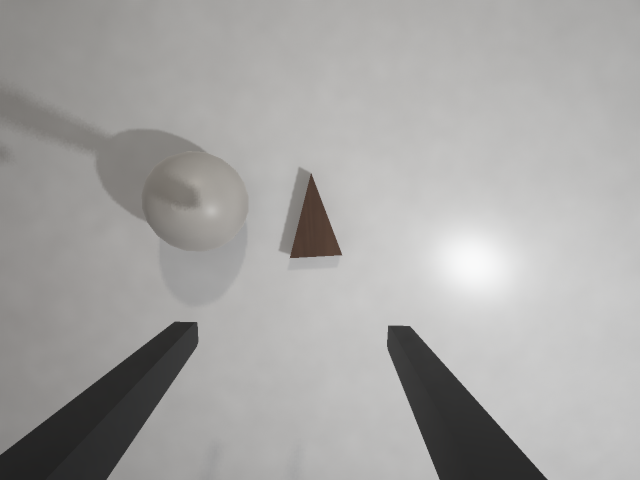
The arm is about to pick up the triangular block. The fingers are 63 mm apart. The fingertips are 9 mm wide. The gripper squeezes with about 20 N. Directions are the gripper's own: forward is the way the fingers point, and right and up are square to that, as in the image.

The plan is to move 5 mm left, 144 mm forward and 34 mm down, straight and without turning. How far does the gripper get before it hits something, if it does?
All the way

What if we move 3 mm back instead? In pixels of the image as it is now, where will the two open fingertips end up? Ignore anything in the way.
(195, 335) and (389, 339)

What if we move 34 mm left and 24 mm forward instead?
(136, 302) and (292, 305)

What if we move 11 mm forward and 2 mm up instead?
(208, 312) and (381, 315)

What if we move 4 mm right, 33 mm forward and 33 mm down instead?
(237, 365) and (374, 368)

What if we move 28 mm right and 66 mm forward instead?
(294, 275) and (410, 277)

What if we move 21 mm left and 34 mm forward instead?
(179, 294) and (322, 297)

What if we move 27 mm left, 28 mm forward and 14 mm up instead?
(156, 267) and (310, 270)
